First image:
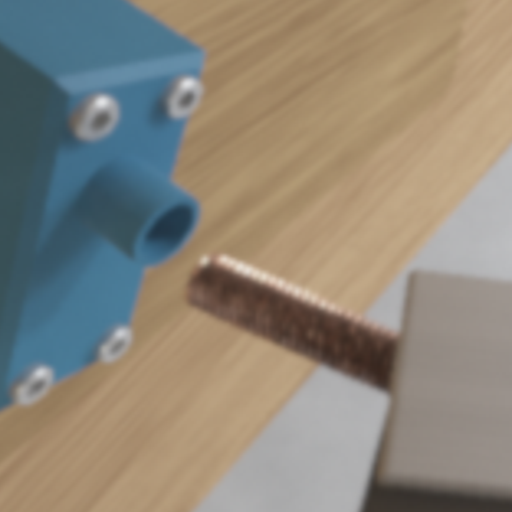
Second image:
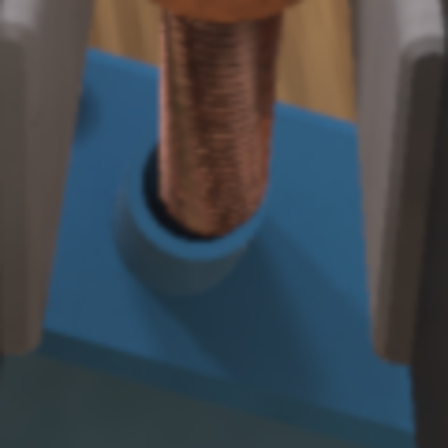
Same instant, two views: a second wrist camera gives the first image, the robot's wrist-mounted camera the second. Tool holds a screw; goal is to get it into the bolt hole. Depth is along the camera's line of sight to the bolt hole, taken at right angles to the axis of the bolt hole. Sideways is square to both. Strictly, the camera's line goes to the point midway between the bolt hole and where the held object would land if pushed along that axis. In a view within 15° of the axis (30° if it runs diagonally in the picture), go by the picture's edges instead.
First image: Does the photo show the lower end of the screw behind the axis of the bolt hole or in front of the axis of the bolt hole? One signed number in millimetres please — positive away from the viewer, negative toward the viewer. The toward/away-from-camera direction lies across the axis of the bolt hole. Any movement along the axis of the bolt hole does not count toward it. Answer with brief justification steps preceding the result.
The first image: tip at (203, 279), bolt hole at (168, 232)
The second image: tip at (214, 184), bolt hole at (198, 183)
Let g be the gap along the axis, d the offset away from the first image's camera, and s the offset downward in the first image
s ≈ 2.3 mm
In the first image it looks 7.4 mm out along the axis: 0.86 g + 0.5 d = 7.4
In the second image it looks 0.5 mm out along the axis: 0.31 g + 0.82 d - 0.48 s = 0.5
Solving: g = 9.6 mm, d = -1.7 mm
=> -1.7
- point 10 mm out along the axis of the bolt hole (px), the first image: (221, 270)
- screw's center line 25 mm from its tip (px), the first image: (366, 351)
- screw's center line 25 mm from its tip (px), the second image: (221, 12)
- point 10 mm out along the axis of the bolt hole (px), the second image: (217, 144)
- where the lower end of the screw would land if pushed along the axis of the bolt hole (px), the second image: (195, 220)
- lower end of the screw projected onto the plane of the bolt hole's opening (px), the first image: (151, 241)
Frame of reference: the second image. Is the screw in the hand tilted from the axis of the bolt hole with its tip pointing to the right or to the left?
right
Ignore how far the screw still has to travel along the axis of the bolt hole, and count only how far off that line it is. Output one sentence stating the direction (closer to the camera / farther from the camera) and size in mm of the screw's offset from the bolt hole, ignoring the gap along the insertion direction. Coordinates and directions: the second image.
The screw is 2.7 mm closer to the camera.
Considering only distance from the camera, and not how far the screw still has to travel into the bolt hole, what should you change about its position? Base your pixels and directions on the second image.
Move it farther from the camera
